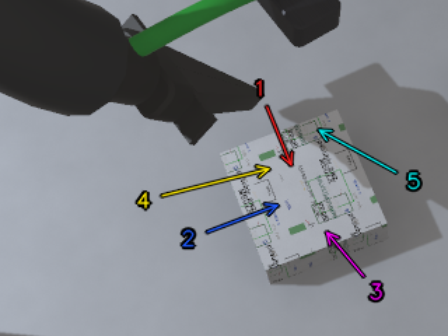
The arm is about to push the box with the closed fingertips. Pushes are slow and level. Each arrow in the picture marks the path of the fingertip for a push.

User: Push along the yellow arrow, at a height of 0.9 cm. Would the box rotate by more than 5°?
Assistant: Yes.
